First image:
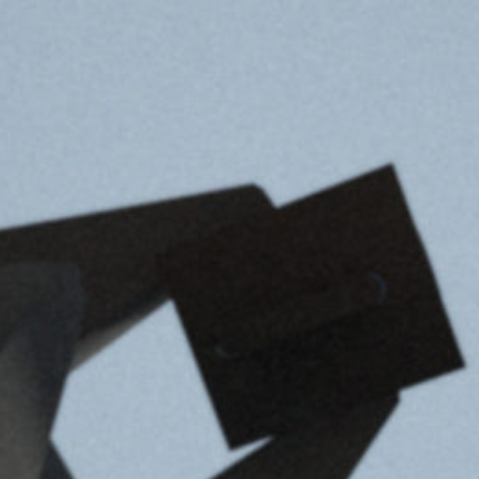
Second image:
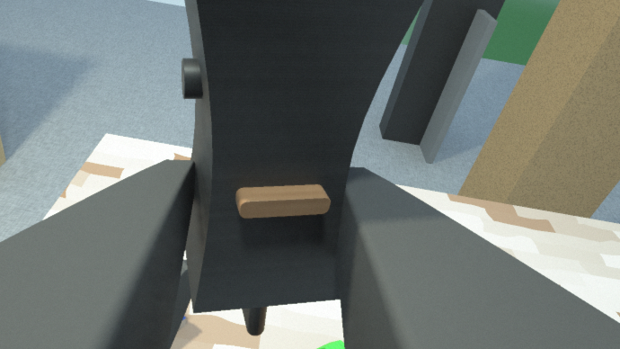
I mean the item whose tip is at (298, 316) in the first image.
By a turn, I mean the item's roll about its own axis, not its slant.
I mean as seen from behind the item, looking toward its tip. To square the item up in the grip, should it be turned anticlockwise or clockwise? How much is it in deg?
clockwise, 14°

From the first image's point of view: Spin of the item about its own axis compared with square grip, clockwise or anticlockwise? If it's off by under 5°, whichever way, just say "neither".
clockwise

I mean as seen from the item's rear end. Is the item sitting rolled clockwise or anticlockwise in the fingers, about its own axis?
anticlockwise

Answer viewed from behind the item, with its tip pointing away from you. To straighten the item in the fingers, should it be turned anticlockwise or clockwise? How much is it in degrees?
clockwise, 14°
